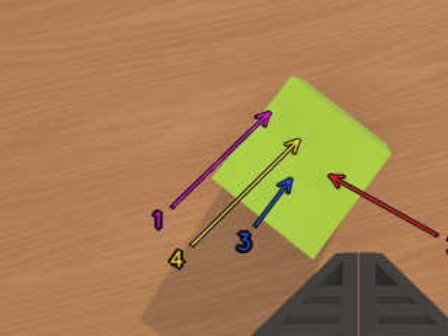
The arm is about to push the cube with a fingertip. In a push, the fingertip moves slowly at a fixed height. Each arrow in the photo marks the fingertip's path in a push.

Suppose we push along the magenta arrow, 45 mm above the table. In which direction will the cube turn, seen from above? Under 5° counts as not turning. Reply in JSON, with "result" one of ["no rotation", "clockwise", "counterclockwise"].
{"result": "clockwise"}
